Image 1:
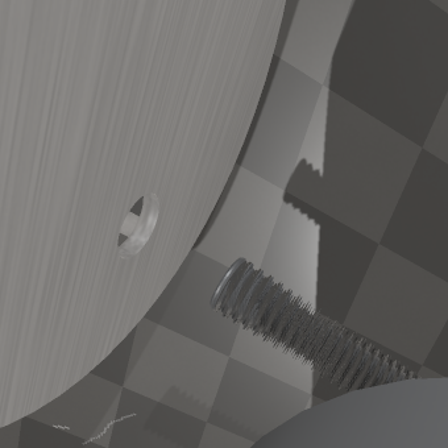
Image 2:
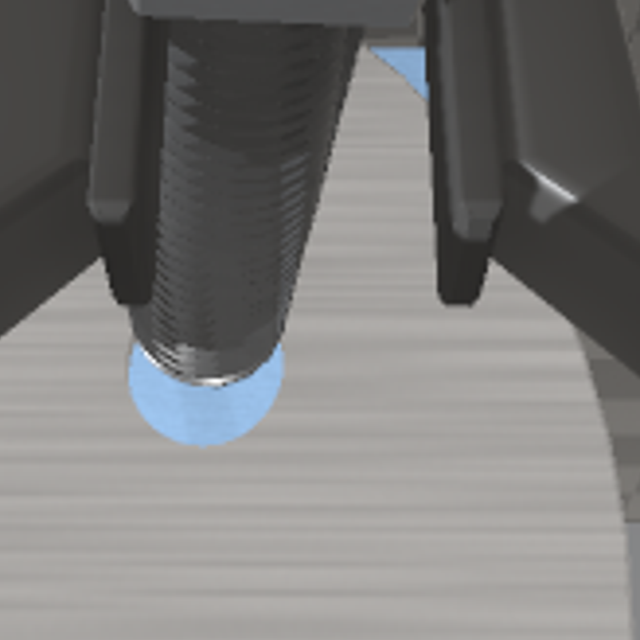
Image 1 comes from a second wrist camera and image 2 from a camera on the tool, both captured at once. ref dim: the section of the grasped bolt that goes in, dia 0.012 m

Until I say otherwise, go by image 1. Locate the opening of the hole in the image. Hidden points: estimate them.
(139, 226)
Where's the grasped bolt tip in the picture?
(225, 282)
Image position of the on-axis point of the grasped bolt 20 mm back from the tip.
(320, 343)
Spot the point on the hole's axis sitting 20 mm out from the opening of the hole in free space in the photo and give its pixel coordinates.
(247, 286)
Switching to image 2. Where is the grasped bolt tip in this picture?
(207, 304)
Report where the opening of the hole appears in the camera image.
(205, 360)
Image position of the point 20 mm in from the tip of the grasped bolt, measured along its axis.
(222, 199)
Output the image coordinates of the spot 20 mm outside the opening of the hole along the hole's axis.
(193, 275)
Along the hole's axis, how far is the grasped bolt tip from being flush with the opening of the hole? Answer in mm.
17 mm
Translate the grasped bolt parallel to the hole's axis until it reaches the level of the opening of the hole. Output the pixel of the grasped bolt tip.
(216, 371)
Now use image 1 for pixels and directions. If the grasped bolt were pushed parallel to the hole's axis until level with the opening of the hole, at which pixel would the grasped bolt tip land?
(135, 232)
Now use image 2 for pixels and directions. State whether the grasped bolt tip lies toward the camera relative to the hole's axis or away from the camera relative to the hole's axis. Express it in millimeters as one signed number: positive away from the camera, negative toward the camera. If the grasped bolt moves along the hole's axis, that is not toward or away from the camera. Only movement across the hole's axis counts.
-1
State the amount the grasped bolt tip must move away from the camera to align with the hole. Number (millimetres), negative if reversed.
1
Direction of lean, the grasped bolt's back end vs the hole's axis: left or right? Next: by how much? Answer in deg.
5.2° right
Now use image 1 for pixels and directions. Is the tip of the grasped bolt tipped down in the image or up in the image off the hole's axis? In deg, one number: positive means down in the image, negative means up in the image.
-4.5
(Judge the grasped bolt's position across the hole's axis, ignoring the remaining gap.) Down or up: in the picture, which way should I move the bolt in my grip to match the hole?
up
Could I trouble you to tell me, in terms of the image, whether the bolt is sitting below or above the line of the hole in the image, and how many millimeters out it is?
Below, 1 mm
